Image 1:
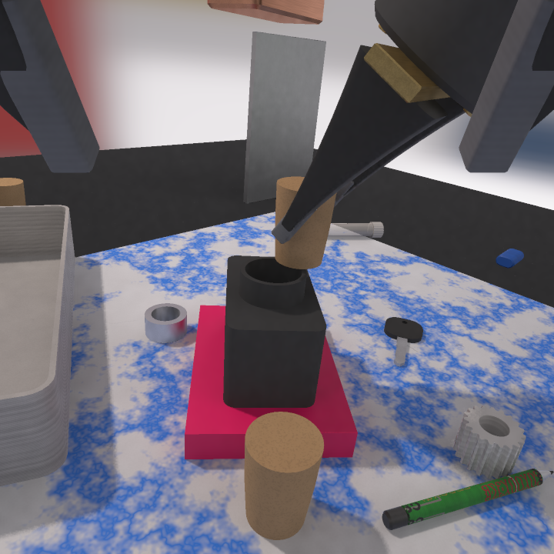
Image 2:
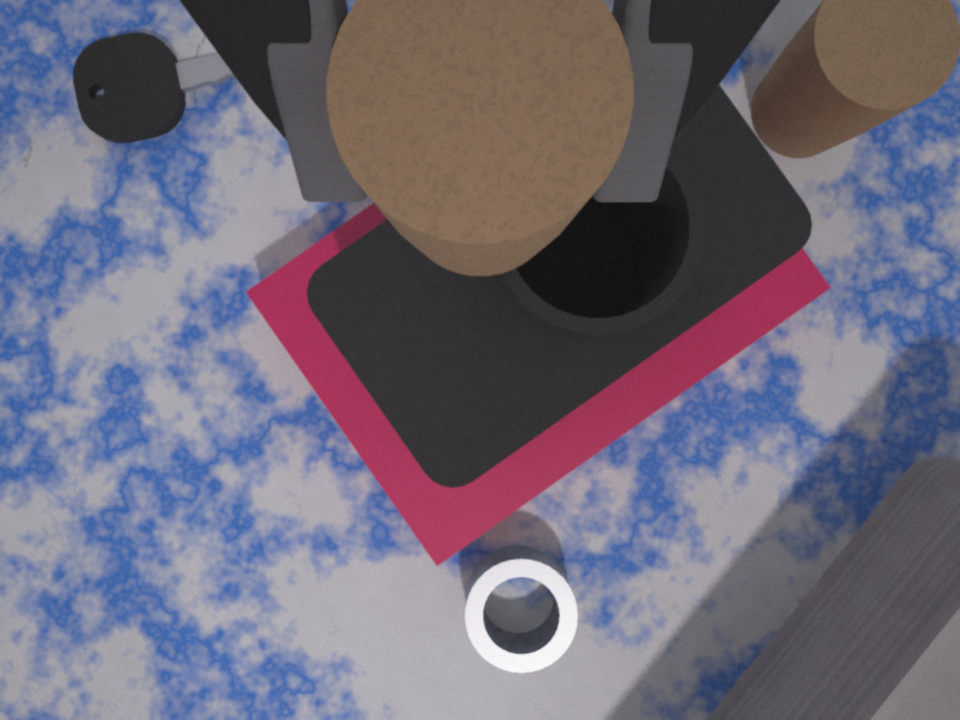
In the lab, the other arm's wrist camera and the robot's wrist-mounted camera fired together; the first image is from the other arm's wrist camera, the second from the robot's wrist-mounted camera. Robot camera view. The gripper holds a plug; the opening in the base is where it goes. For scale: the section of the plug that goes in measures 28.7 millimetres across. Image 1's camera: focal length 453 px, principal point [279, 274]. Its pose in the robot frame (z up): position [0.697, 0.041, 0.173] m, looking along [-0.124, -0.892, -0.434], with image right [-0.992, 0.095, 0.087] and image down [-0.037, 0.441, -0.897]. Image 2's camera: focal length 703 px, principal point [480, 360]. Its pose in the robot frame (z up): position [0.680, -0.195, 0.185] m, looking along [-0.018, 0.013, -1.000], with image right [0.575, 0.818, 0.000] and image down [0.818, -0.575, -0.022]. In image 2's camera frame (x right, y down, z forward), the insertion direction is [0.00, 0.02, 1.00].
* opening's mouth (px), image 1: [273, 270]
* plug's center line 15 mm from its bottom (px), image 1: [301, 233]
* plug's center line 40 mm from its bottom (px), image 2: [480, 94]
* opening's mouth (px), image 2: [597, 226]
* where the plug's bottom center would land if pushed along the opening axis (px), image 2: [480, 198]
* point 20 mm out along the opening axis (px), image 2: [623, 193]
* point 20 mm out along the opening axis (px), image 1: [276, 233]
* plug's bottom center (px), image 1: [298, 259]

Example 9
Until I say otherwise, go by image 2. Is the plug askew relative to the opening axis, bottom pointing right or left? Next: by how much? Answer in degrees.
0 degrees

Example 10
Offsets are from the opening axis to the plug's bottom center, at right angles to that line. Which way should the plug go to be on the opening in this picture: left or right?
right
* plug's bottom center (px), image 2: [480, 196]
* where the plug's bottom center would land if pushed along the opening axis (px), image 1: [298, 260]

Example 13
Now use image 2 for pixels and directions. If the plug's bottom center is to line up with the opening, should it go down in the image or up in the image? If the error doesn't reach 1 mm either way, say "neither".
down

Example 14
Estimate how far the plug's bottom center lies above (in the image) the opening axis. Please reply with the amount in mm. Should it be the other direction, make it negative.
4.5
